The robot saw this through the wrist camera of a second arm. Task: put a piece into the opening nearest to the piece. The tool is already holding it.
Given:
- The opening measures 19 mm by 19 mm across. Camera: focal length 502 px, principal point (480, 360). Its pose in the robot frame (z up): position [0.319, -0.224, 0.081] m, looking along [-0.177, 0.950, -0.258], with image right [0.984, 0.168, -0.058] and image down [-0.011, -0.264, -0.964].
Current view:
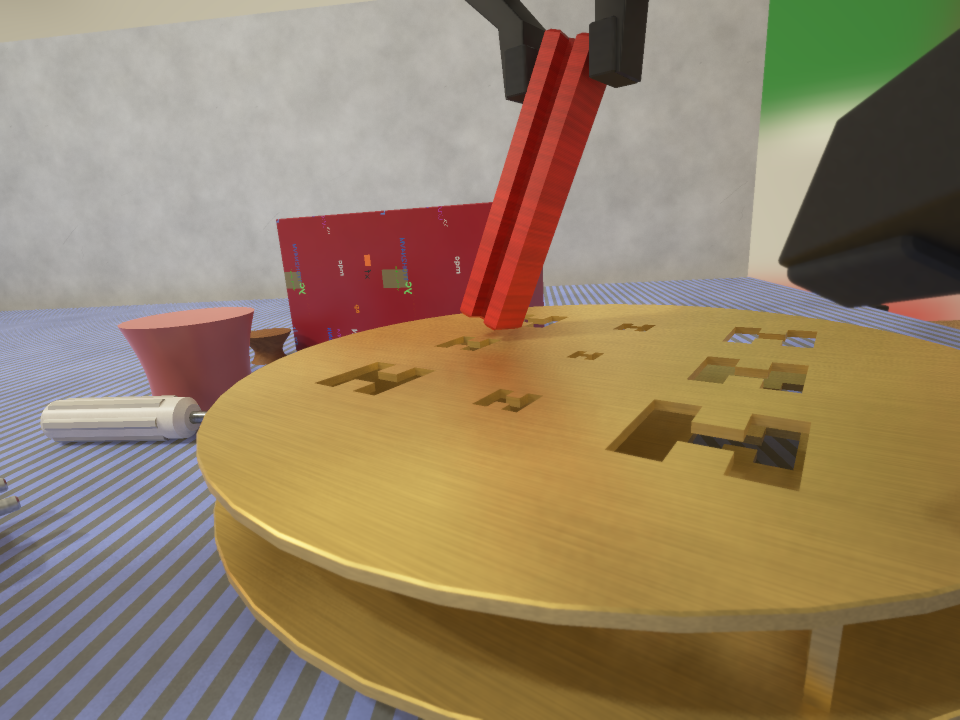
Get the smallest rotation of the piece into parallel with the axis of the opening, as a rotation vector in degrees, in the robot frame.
[-1, -21, 0]
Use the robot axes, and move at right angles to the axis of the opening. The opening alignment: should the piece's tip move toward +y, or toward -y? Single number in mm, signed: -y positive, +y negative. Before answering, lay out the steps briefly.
Move to the right ≈ -9.1 mm, along [0.98, 0.18, 0.00]
Move further from the camera ≈ -10.7 mm, along [-0.18, 0.98, 0.00]
y: -9.1 × 0.18 + -10.7 × 0.98 = -12.1 mm
=> +12.1
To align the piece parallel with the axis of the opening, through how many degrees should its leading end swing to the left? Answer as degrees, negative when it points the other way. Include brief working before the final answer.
Leading end at (490, 321)
50 mm back along its center line: (530, 197)
If it were straight, that would be at (483, 192)
The difference has a component of 46.5 px to the right
At about 2.65 px/mm, that's 46.5 / 2.65 = 17.5 mm
Its back end leans asin(17.5 / 50) = 20° that way, so its leading end points to the left
=> -20
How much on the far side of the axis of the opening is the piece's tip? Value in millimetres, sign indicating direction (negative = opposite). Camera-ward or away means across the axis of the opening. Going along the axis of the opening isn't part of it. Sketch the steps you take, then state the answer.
Leading end at (490, 321), opening at (468, 343)
Gap along the axis ≈ 6.0 mm
Pushed straight in, it lands at (490, 335)
Its miss has a component of 5.8 px further from the camera
Scale that way ≈ 0.55 px/mm
Offset = 5.8 / 0.55 = 10.5 mm
=> +10.5
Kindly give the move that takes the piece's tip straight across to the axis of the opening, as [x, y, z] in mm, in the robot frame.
[-7.1, -12.2, 0.0]
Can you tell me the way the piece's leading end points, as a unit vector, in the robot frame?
[-0.36, 0.02, -0.93]
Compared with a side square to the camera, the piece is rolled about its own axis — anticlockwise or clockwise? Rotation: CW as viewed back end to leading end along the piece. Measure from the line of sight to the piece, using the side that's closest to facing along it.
Clockwise
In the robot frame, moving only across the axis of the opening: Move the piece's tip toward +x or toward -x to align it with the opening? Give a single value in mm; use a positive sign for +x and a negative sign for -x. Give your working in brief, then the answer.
Move to the right ≈ -9.1 mm, along [0.98, 0.18, 0.00]
Move further from the camera ≈ -10.7 mm, along [-0.18, 0.98, 0.00]
x: -9.1 × 0.98 + -10.7 × -0.18 = -7.0 mm
=> -7.0
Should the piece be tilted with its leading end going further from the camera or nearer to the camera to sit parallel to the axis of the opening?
Nearer
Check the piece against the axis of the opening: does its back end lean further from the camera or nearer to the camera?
Nearer
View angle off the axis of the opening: 77°
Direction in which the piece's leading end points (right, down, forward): [-0.30, 0.90, 0.33]
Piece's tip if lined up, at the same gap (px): (467, 327)
